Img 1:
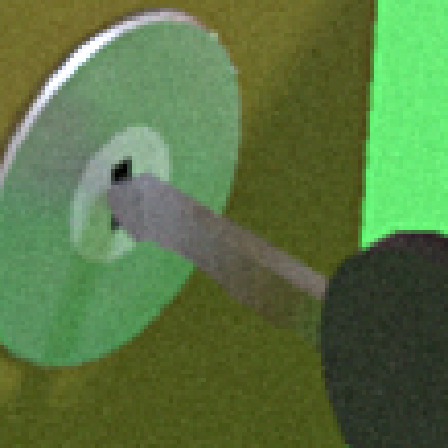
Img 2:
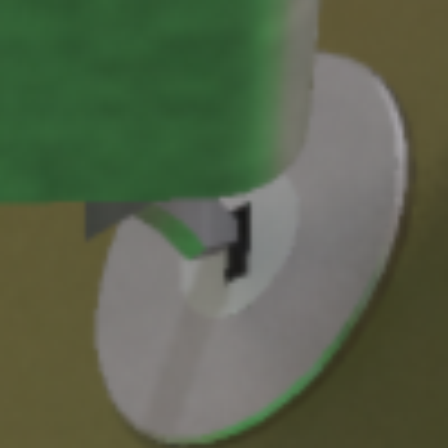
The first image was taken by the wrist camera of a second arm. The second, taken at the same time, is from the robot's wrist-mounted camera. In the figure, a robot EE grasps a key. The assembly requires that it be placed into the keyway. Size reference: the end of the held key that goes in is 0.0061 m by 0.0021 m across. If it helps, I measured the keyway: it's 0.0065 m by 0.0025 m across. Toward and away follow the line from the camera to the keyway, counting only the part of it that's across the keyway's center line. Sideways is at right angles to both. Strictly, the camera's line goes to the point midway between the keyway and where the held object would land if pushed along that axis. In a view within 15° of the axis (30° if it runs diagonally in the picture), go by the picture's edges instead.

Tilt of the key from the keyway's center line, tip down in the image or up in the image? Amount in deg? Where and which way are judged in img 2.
Up, 4°
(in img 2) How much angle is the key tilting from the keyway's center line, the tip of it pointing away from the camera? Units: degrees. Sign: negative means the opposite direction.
-4
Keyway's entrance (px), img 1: (120, 194)
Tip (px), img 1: (116, 191)
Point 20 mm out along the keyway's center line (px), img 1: (310, 293)
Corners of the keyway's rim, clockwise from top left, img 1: (111, 166), (131, 155), (130, 221), (110, 233)
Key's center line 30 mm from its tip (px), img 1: (389, 362)
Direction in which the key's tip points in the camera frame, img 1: [-0.61, -0.32, 0.72]
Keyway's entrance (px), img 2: (238, 243)
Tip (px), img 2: (227, 237)
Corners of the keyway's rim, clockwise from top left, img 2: (227, 213), (251, 200), (249, 273), (224, 286)
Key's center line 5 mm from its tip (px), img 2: (176, 212)
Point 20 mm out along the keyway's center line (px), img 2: (37, 125)
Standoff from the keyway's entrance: 0 mm
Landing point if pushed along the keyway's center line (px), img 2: (230, 238)
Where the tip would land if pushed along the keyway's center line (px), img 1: (113, 190)
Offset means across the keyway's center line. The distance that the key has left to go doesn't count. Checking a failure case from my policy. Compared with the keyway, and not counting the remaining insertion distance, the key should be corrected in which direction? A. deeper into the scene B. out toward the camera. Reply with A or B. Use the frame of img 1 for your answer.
A
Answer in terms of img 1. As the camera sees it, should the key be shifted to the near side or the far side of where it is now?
the far side
